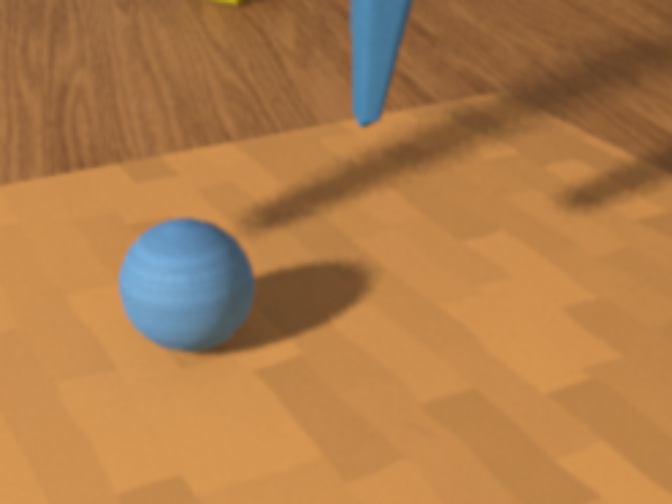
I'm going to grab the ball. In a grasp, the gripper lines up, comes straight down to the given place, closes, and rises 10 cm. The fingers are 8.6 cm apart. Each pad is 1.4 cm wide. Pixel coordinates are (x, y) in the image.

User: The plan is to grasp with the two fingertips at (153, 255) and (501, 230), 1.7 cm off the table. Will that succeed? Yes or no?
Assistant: No
